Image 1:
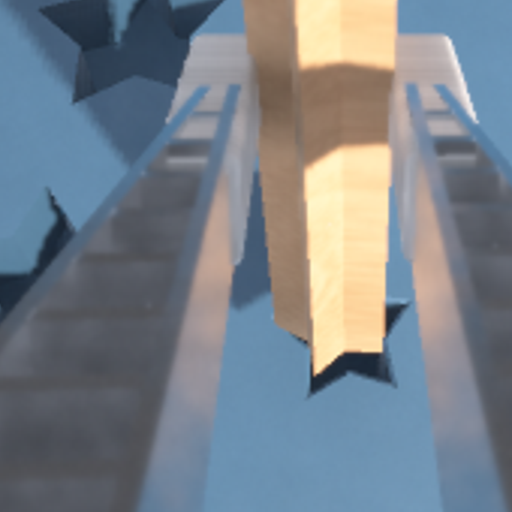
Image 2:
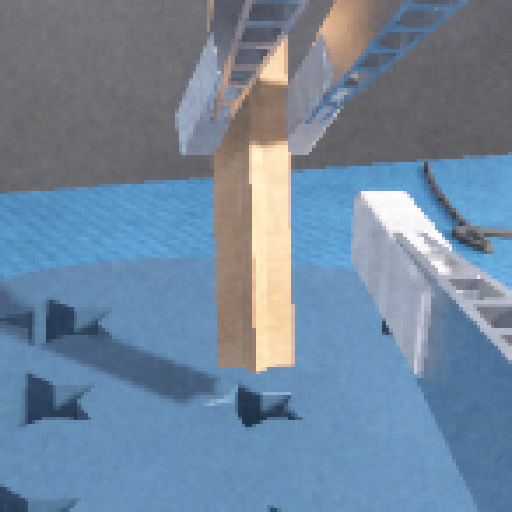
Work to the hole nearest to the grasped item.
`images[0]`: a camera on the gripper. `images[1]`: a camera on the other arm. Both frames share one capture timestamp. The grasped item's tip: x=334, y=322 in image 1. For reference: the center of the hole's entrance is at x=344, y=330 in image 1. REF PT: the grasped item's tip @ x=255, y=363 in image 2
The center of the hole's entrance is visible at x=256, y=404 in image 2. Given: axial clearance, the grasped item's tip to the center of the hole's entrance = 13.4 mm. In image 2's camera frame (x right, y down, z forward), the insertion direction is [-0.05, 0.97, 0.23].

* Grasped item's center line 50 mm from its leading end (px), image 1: x=329, y=148
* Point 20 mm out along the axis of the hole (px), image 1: x=346, y=296
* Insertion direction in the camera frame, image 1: [-0.08, 0.53, 0.84]
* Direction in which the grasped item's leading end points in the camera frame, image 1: [-0.05, 0.70, 0.71]
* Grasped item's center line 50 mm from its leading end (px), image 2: x=250, y=174
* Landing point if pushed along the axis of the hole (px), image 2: x=252, y=409
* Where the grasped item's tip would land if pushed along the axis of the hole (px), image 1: x=333, y=344
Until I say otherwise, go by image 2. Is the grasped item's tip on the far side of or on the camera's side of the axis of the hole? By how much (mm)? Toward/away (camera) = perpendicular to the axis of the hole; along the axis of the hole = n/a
Camera's side, 3.1 mm
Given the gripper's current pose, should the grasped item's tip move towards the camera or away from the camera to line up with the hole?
Away
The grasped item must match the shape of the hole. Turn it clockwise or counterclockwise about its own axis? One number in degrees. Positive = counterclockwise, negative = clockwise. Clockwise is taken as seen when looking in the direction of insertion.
-13
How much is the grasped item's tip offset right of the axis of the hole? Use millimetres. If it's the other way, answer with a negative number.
-1.1
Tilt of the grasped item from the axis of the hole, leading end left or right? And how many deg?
Right, 5°
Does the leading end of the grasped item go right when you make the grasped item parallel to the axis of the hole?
No
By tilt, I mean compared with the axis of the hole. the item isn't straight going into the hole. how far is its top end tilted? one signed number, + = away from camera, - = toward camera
+11°
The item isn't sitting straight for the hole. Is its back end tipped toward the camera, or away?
Away
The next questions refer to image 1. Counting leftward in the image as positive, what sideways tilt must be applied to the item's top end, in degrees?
-2°
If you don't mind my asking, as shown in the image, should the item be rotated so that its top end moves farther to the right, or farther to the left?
Its top end should move 2° farther to the right.
